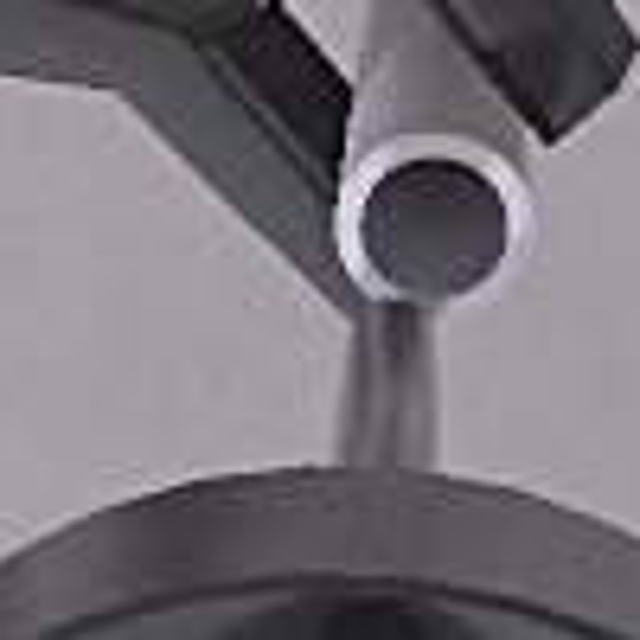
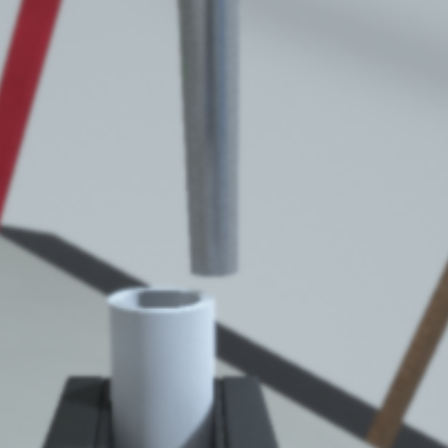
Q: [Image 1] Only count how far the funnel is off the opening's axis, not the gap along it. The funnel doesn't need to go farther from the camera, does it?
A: No, it doesn't.
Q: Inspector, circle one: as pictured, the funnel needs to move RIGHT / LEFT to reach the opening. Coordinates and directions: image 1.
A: Right
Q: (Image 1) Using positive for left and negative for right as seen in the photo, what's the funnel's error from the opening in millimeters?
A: +3 mm
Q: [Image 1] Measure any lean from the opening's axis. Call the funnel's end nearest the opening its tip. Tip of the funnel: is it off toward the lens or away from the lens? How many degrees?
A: Away from the lens, 2°
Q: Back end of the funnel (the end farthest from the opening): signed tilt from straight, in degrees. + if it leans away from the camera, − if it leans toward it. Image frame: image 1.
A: -2°
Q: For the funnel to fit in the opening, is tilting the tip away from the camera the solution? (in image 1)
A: No
